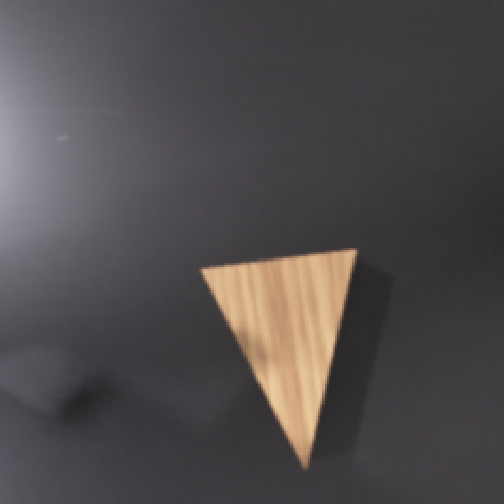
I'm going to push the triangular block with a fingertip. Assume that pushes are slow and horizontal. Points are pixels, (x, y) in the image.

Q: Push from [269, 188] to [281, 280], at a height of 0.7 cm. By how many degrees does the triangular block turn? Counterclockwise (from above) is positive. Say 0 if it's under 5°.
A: 0
